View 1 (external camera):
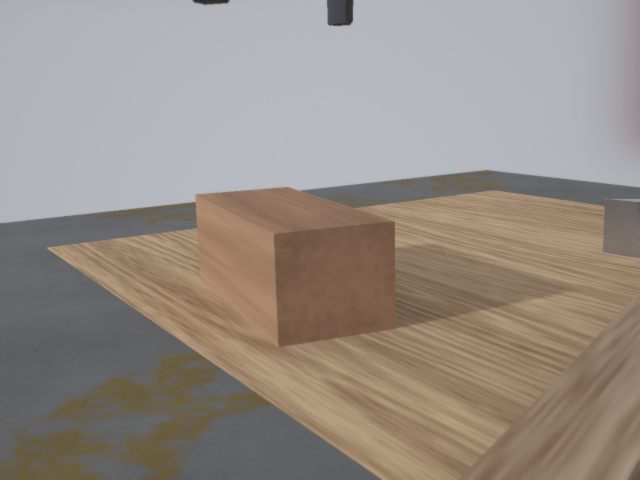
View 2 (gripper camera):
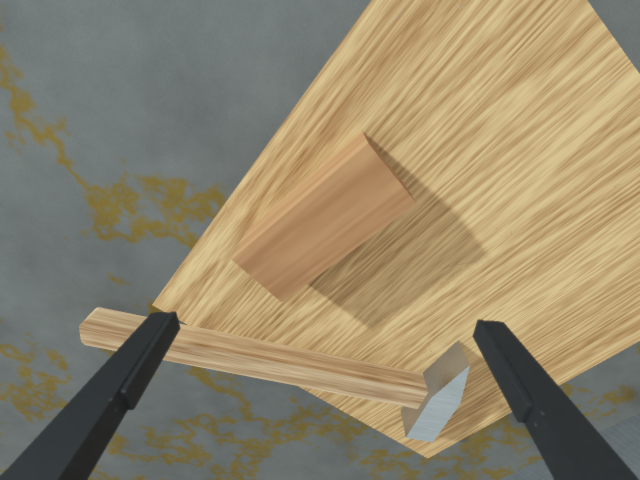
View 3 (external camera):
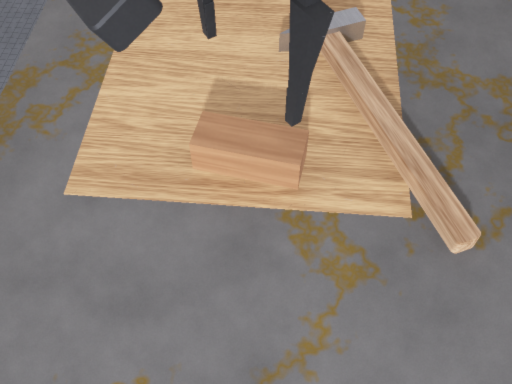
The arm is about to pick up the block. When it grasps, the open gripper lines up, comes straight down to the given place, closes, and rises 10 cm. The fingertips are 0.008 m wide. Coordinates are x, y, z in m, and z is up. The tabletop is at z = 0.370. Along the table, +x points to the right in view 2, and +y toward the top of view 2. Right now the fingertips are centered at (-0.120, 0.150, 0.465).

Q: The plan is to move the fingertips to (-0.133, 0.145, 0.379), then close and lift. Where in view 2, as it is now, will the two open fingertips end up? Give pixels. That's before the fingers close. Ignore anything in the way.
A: (218, 224) and (390, 227)

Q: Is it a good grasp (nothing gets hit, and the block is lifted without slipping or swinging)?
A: Yes
